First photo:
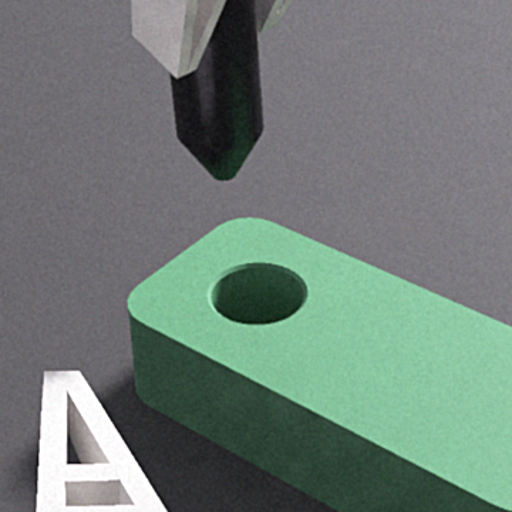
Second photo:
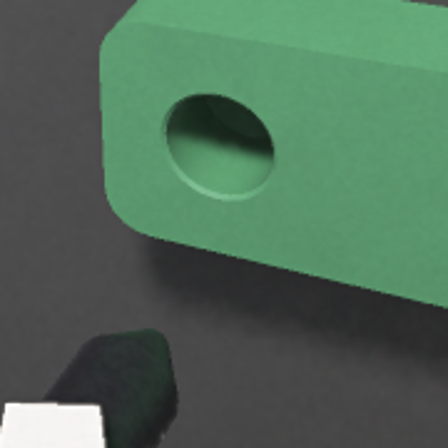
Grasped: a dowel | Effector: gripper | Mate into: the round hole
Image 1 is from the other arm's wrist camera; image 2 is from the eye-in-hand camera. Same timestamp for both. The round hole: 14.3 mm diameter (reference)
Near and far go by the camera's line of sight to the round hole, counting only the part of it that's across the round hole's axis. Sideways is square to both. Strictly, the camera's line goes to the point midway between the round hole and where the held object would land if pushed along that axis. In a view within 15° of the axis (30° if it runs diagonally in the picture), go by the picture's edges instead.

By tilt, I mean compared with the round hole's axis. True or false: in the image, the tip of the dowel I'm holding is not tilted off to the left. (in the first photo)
True
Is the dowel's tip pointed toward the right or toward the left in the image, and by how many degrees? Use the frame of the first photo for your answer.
Toward the right, 2°
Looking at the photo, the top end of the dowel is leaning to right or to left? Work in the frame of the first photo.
left
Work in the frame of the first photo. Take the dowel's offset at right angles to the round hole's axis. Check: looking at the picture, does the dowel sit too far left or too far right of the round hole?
Too far left
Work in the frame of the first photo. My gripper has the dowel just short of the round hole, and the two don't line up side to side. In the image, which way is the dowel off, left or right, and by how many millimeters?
Left, 4.1 mm
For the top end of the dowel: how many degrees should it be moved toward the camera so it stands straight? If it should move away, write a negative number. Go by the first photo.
+2°
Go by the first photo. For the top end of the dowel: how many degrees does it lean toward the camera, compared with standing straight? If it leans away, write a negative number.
-2°
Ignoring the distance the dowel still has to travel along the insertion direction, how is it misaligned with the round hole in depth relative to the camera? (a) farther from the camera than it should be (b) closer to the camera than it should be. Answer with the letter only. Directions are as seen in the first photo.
b
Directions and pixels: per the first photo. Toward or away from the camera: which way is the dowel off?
Toward the camera
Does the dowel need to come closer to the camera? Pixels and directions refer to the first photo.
No.
